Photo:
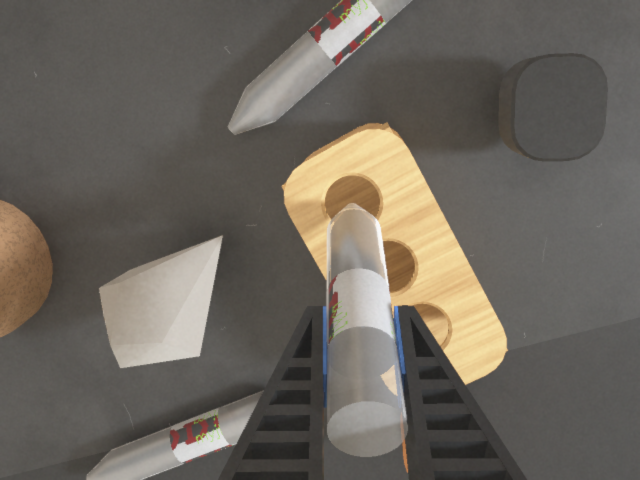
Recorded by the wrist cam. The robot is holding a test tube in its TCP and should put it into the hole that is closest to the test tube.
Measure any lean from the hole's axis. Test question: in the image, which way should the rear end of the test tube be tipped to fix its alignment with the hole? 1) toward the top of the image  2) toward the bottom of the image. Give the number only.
1
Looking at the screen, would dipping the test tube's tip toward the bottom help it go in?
Yes
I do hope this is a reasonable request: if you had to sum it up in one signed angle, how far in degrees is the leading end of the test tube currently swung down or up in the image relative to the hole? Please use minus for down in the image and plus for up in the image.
+19.7°
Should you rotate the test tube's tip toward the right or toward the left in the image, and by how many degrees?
Toward the right, 3.9°
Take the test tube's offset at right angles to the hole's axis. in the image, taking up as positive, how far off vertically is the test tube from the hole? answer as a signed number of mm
-1.0 mm
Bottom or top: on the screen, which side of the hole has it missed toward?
bottom
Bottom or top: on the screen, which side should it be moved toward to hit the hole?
top
